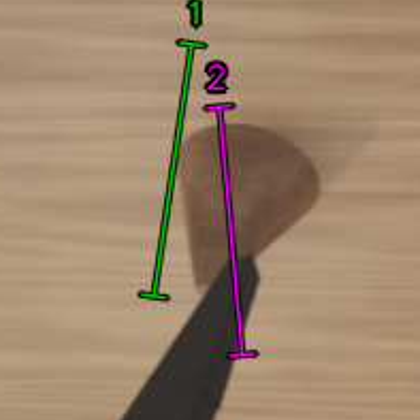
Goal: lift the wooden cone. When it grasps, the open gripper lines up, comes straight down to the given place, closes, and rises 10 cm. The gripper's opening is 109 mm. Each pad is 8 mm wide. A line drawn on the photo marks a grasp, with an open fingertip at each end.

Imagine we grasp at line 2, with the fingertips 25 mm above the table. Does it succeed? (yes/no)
yes
